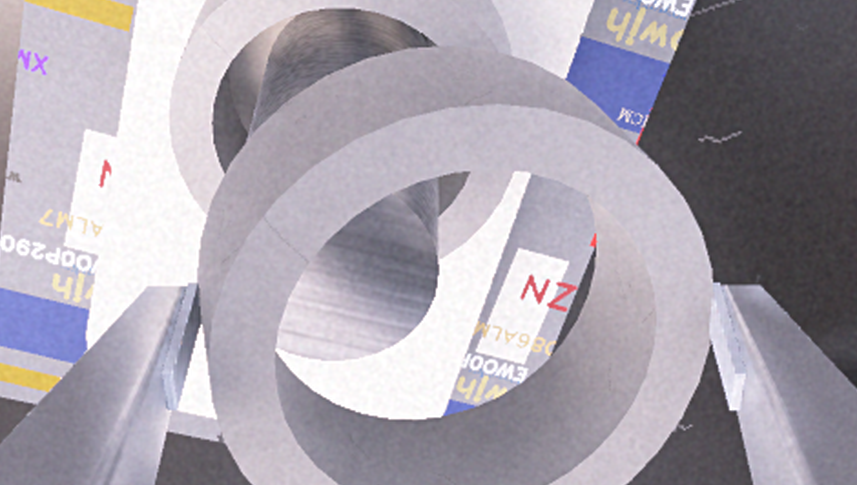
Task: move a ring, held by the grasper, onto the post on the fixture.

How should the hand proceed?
Swing the ring's rear end 12 deg left and 7 deg farther from the camera, pivoting on its leading end. Shift the ring 11.0 mm left and 8.2 mm farther from the camera. Then push it straight on.
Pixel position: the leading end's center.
[430, 271]
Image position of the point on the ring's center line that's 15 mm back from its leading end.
[465, 340]
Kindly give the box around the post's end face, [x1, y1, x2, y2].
[217, 175, 438, 360]
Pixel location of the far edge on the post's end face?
[325, 360]
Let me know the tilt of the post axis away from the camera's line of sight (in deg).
33 deg
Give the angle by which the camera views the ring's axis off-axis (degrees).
29 deg
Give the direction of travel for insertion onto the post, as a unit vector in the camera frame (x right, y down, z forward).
[-0.01, -0.57, 0.82]
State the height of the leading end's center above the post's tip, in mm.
11.2 mm
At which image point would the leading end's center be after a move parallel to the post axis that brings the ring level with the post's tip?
[430, 216]
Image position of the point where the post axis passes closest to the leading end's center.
[322, 329]
